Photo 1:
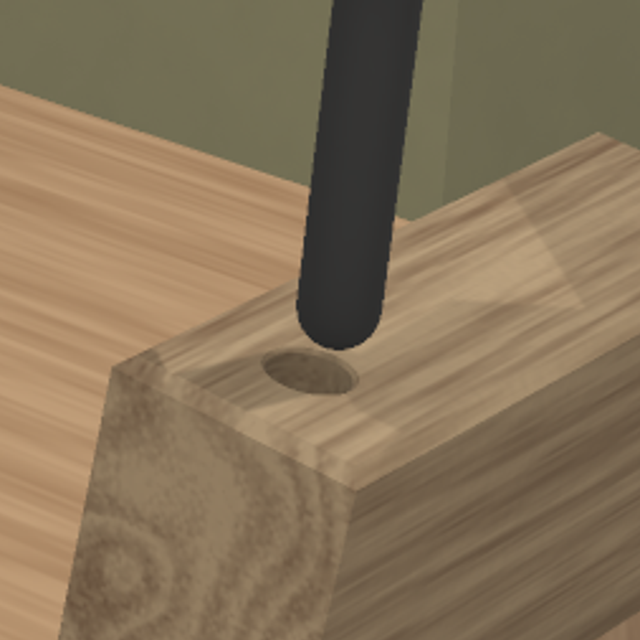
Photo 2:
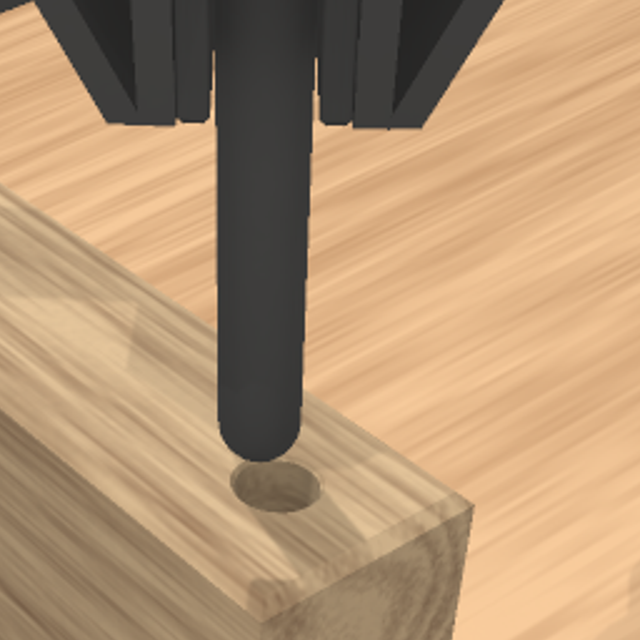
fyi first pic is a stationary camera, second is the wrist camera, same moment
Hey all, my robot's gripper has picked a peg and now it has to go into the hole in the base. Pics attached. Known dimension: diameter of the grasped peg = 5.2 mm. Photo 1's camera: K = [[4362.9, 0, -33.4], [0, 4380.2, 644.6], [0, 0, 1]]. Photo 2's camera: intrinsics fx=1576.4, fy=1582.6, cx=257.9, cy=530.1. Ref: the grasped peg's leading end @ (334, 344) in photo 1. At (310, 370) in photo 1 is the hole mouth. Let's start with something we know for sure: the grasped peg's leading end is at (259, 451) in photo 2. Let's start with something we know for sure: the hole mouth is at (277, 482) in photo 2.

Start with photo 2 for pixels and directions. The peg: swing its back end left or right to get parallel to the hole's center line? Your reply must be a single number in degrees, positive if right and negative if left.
1.8
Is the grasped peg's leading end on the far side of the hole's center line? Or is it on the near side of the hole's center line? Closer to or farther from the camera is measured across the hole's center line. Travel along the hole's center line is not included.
Far side
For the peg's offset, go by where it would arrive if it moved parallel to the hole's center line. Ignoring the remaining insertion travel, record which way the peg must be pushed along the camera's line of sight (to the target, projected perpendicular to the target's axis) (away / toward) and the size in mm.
Toward, 1.6 mm
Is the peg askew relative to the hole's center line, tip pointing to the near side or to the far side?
Far side
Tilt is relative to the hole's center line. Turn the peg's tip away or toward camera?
toward
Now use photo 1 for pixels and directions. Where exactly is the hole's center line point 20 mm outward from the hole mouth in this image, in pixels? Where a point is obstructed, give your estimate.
(378, 65)
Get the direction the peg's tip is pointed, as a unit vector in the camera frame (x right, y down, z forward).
[-0.07, 0.86, 0.51]
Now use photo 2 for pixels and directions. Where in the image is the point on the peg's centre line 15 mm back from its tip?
(262, 249)
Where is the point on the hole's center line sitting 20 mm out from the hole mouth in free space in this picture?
(297, 191)
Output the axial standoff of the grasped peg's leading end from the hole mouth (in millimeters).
1.2 mm
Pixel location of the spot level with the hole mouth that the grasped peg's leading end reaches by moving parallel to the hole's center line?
(258, 466)
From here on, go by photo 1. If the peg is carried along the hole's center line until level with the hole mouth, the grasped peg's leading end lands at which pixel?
(330, 362)
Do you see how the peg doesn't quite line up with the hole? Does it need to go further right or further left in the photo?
It needs to go further left.
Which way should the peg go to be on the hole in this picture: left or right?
left
